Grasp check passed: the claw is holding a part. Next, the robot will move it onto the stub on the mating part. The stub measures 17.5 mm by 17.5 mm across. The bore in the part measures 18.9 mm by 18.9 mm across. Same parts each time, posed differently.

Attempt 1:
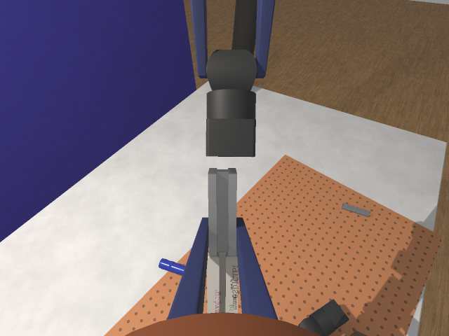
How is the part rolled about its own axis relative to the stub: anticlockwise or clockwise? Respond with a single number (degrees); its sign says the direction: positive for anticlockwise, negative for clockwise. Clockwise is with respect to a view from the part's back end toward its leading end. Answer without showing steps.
-1.7

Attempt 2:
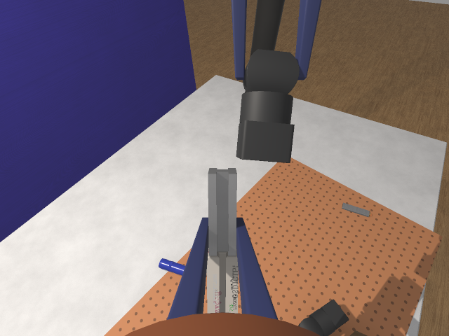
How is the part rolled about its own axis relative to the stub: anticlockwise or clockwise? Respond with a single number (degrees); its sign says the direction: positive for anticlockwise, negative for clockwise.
2.0

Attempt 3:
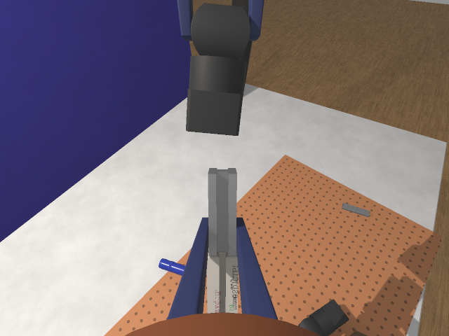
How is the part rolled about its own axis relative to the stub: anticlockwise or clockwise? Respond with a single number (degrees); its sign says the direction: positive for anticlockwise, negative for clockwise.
0.0

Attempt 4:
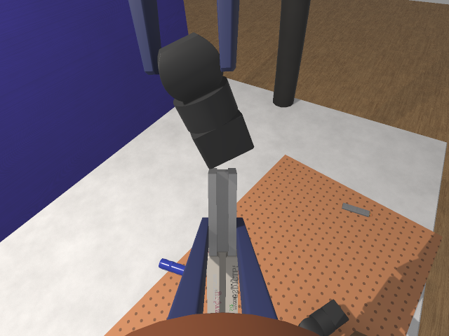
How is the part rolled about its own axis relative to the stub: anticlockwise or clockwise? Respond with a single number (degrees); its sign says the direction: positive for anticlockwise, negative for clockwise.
10.1

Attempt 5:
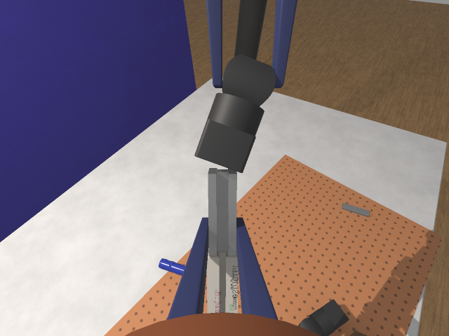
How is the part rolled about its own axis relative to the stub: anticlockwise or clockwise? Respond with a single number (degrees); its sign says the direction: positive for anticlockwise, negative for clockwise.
0.0

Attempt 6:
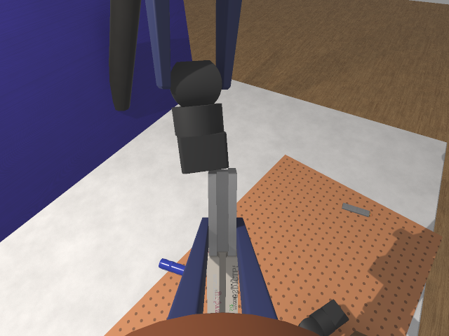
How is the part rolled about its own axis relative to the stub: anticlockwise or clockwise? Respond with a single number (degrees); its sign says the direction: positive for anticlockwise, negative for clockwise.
11.2
